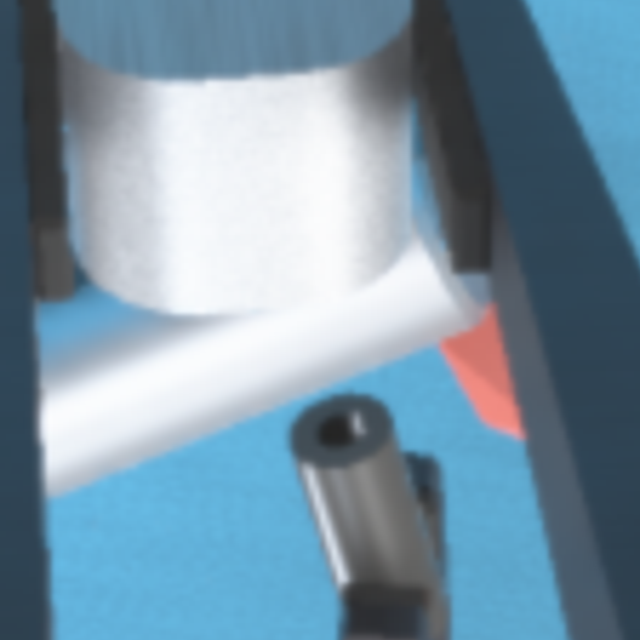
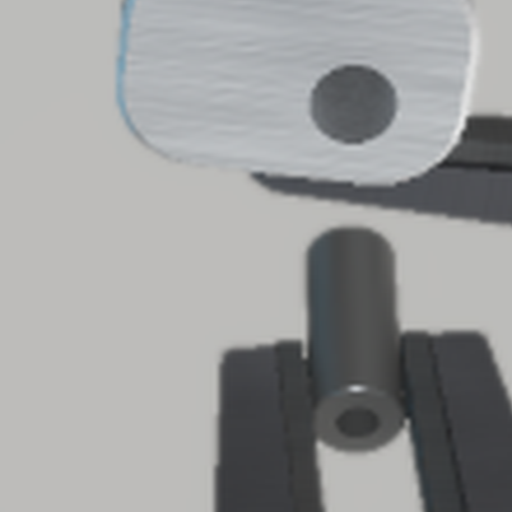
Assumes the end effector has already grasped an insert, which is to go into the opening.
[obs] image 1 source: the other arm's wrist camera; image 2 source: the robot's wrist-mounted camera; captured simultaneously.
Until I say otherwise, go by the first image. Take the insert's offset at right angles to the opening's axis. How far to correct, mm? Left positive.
3.2 mm
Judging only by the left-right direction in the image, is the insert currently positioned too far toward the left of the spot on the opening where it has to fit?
No
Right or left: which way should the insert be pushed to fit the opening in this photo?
It should be pushed to the left.
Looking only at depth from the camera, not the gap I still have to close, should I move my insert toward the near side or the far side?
Toward the near side.
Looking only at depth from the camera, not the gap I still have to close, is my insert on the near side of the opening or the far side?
It's on the far side.
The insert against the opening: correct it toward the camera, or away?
toward the camera
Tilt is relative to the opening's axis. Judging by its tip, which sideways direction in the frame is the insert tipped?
Left
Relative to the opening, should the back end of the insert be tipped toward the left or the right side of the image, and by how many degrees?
Toward the left side, 13 degrees
